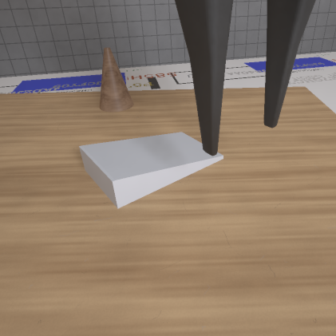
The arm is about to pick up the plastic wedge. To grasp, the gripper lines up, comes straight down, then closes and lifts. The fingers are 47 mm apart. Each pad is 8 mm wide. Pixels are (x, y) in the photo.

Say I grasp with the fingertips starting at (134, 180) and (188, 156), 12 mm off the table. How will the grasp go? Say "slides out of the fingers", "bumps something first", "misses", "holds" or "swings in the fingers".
bumps something first
